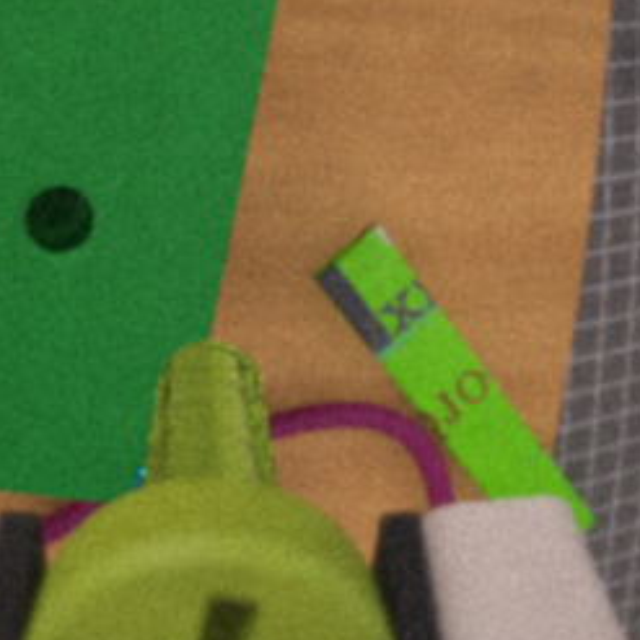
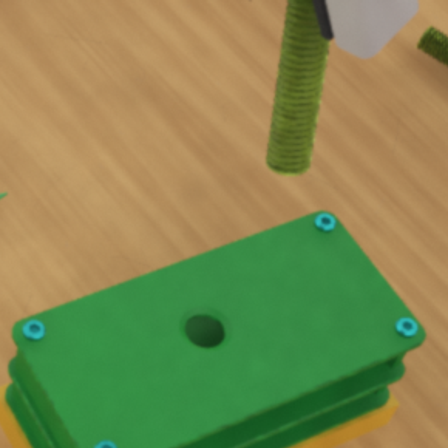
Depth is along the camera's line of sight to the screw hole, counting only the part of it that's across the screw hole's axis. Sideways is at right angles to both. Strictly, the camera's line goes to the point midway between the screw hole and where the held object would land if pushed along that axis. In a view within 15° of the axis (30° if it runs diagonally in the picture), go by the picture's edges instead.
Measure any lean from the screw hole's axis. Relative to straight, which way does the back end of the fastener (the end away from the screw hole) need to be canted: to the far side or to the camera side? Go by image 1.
Far side

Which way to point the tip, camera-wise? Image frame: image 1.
Toward the camera.

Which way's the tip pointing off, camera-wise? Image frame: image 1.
Away from the camera.

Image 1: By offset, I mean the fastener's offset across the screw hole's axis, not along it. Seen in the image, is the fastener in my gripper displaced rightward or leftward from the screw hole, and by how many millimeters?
Rightward, 5.8 mm

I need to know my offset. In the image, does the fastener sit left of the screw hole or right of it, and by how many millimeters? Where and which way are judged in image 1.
Right of it, 5.8 mm

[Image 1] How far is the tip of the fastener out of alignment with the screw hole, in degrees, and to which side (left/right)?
10 degrees, right

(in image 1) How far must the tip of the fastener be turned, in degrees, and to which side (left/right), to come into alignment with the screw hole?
10 degrees, left
